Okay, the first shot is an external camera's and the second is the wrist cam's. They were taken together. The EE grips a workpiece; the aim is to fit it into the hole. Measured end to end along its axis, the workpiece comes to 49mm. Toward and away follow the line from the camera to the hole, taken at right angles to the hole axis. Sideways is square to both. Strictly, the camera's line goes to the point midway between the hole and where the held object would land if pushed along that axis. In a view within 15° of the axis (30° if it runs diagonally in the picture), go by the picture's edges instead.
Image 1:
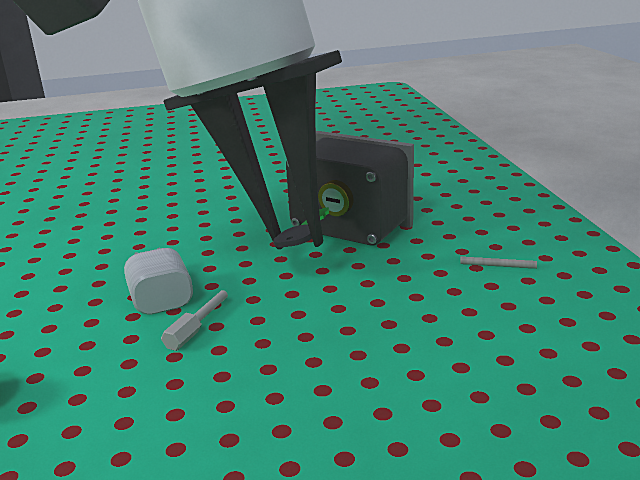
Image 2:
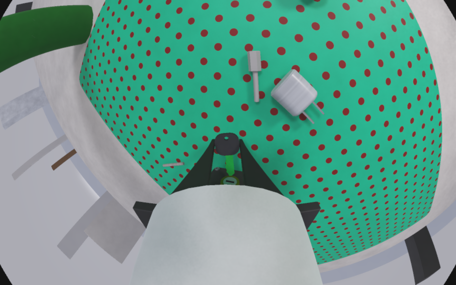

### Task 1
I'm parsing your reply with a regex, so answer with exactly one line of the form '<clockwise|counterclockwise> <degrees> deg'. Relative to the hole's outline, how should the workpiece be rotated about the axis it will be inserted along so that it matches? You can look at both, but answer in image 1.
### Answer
clockwise 16.2 deg

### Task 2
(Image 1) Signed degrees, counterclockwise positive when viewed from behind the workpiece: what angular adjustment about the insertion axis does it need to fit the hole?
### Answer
-16.2

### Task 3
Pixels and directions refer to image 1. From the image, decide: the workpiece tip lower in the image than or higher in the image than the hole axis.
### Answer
lower

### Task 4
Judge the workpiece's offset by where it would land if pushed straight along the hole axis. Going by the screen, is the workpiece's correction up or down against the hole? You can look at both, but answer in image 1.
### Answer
The correction is up on the screen.

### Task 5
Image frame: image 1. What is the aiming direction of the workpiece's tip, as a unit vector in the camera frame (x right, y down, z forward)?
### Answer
[0.44, -0.41, 0.80]

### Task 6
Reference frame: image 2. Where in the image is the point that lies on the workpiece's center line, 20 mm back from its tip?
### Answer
(228, 159)

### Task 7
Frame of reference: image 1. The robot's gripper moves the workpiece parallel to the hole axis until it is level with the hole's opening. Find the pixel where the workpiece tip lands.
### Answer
(333, 204)

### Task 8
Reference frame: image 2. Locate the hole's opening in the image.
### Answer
(230, 181)

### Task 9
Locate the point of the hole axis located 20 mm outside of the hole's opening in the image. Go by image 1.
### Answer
(315, 212)

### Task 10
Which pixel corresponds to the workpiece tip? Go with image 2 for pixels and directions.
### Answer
(230, 175)

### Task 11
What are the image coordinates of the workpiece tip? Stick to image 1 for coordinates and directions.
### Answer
(327, 208)

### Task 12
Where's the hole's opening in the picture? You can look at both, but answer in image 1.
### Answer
(333, 200)

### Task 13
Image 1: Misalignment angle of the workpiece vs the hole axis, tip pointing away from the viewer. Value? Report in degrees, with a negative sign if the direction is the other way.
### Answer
+4.0

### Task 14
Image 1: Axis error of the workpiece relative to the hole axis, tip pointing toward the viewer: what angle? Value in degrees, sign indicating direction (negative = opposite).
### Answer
-4.0

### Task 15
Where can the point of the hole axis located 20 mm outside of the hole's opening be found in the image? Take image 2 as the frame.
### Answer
(229, 167)

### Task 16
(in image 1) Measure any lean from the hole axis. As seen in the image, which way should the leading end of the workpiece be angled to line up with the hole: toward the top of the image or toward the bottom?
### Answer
bottom

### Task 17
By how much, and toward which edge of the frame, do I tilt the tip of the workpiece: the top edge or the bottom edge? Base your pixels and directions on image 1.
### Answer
3.0° toward the bottom edge

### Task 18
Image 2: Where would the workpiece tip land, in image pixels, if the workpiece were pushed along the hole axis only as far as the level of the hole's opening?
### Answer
(230, 180)

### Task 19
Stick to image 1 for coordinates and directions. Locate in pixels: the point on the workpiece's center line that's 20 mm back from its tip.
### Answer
(311, 222)

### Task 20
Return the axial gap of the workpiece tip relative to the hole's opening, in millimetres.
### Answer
7

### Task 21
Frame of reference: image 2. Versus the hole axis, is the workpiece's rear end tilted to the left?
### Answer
yes

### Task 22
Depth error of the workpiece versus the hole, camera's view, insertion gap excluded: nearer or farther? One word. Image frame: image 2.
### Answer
farther

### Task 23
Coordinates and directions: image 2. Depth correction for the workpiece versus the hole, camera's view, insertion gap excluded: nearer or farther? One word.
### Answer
nearer

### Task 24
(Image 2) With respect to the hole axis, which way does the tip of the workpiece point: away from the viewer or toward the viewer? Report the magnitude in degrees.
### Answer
1.1 degrees toward
